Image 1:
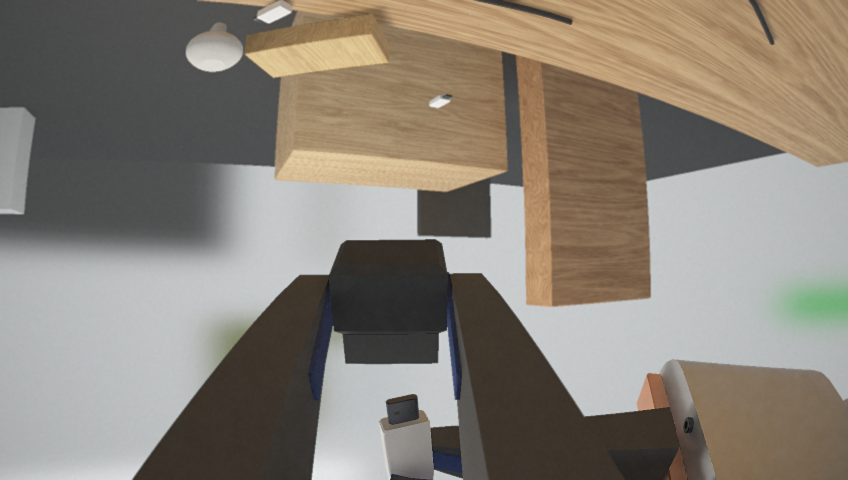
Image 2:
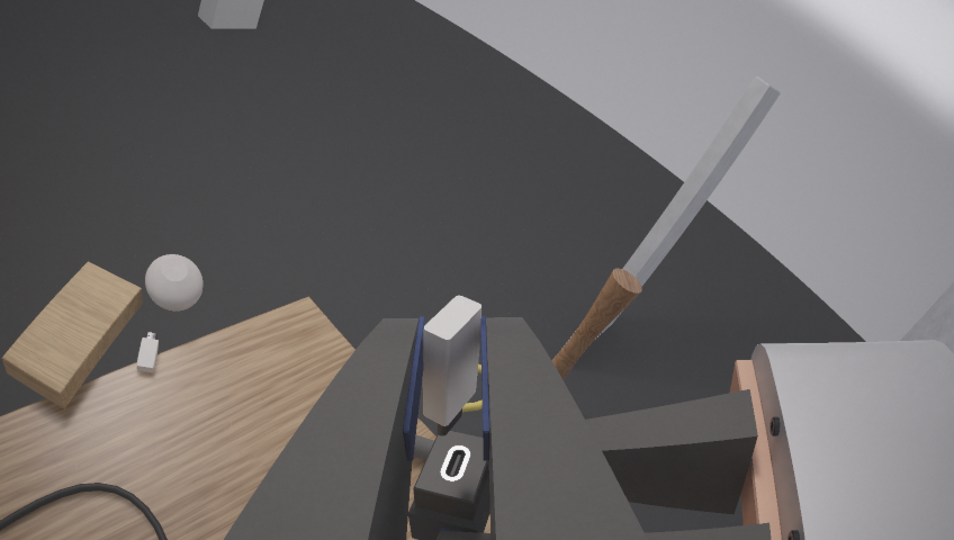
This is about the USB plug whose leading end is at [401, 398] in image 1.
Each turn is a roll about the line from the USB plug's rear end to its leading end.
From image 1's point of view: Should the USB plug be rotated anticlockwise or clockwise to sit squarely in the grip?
Clockwise
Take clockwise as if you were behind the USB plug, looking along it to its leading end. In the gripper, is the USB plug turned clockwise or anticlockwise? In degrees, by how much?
Clockwise, 31.4°
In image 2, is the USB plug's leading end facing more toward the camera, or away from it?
Away
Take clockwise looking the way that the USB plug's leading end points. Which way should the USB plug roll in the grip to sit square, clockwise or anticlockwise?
Anticlockwise
